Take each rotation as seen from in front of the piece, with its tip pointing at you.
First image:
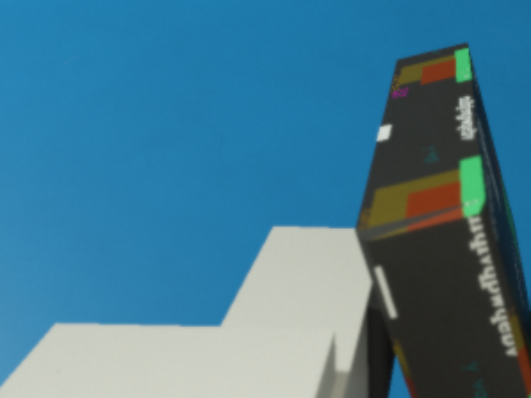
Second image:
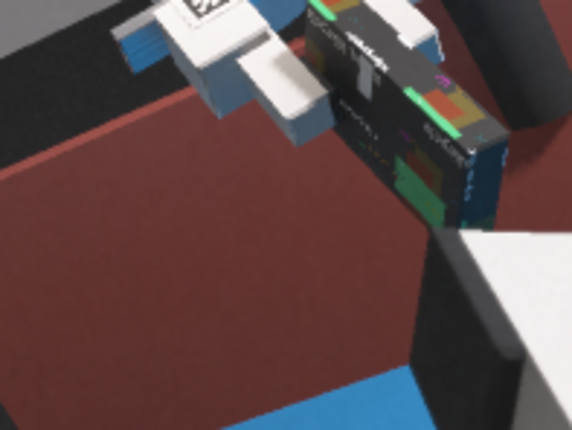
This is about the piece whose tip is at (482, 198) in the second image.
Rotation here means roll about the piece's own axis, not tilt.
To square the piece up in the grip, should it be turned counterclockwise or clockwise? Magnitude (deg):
counterclockwise, 16°
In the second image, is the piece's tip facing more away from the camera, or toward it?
toward
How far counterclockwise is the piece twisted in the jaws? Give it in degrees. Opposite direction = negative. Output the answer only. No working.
-16
